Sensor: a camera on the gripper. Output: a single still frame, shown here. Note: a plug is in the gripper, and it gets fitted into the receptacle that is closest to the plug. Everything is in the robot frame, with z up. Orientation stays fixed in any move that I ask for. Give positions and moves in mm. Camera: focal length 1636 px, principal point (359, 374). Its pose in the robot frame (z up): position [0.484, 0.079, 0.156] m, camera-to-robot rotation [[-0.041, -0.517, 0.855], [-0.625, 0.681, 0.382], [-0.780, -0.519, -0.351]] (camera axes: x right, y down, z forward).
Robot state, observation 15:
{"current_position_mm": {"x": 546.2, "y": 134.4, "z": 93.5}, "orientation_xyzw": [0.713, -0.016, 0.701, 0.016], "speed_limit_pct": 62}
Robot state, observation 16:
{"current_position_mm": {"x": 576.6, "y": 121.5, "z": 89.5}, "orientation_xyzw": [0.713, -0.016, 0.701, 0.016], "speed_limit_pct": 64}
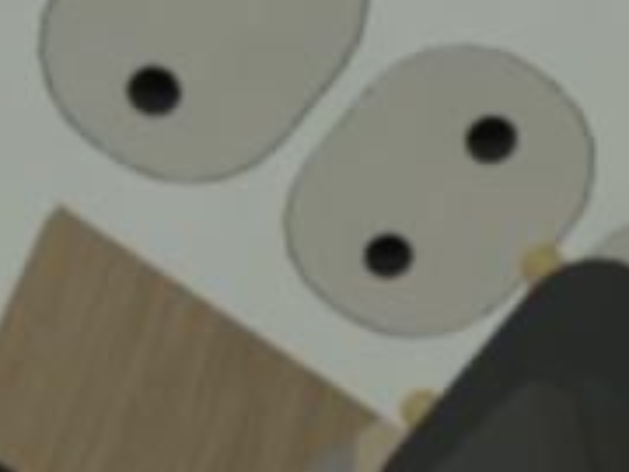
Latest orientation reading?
[0.713, -0.016, 0.701, 0.016]

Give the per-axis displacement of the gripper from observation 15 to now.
{"x": 30.4, "y": -12.9, "z": -4.0}

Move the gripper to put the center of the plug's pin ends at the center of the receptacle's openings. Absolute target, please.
{"x": 611.9, "y": 123.3, "z": 89.4}
